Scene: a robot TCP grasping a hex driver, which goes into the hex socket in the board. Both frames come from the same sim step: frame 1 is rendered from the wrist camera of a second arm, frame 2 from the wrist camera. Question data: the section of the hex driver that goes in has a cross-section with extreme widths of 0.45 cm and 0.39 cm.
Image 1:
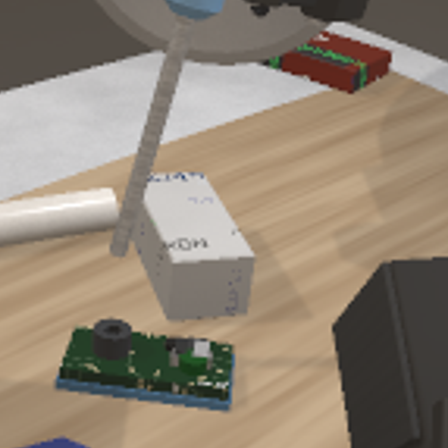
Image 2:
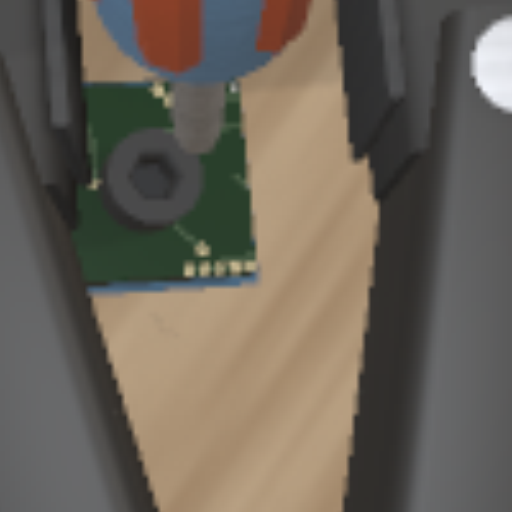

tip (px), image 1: (117,253)
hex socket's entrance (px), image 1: (112,328)
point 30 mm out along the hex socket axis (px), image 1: (118,224)
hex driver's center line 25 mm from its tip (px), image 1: (143,162)
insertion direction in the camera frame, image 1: [-0.04, 0.84, 0.54]
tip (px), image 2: (197,133)
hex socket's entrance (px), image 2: (155,175)
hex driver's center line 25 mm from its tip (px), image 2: (198,87)
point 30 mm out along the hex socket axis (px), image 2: (215,115)
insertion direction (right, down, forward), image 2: [-0.20, 0.34, 0.92]
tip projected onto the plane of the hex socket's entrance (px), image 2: (155,175)
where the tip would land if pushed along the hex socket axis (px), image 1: (112,328)

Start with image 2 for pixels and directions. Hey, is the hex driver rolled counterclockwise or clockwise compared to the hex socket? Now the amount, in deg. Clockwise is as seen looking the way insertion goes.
Hard to tell from this view: somewhere between 20° clockwise and 9° counterclockwise. I'd look again from closer, or from another side.

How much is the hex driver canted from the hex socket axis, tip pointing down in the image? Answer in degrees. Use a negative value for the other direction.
-3

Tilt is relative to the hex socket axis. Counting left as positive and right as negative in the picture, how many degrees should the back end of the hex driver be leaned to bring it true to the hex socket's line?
-11°

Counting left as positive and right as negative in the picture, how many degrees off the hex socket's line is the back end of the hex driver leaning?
11°
